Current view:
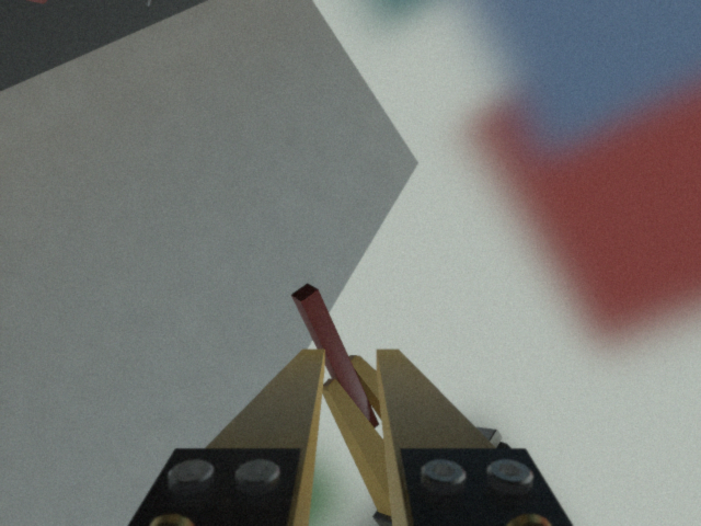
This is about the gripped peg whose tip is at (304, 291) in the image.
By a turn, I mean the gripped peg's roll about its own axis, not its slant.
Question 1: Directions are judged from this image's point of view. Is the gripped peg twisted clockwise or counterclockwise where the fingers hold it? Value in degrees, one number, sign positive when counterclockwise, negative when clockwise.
-13
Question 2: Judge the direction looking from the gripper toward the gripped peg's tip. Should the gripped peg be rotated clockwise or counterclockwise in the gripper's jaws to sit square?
clockwise
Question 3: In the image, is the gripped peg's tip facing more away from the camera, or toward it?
toward
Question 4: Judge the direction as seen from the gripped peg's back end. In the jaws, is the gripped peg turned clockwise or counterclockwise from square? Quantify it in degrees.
counterclockwise, 13 degrees
